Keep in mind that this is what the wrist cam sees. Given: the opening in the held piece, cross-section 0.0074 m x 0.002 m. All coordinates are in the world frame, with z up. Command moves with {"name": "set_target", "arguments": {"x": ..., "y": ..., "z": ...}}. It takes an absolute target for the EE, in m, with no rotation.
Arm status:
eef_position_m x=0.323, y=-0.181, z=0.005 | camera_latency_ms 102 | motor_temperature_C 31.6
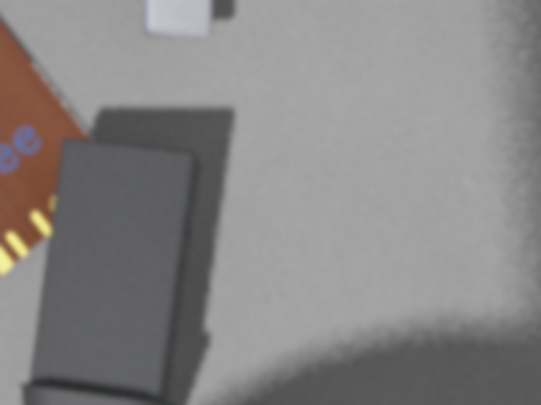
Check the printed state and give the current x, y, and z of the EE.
x=0.323, y=-0.181, z=0.005
